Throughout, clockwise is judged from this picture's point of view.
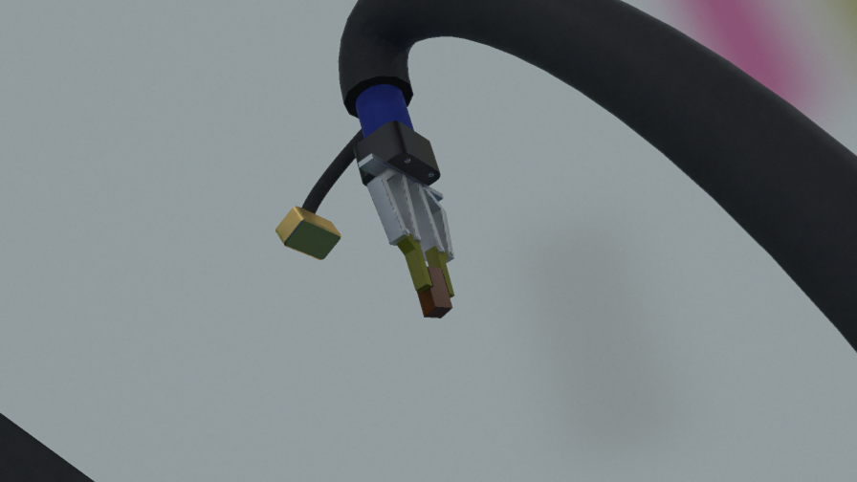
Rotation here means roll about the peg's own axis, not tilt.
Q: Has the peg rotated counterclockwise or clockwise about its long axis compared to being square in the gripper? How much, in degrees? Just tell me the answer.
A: Counterclockwise, 20°
